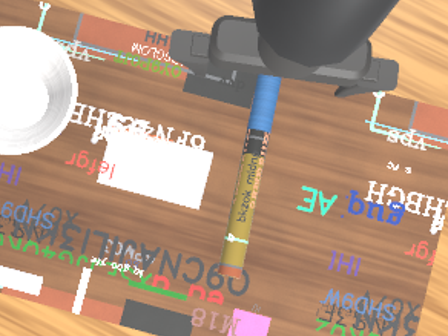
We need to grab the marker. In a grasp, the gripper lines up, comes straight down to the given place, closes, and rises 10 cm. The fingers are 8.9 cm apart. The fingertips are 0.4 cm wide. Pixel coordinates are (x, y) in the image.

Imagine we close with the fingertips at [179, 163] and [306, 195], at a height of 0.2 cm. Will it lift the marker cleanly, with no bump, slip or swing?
Yes.
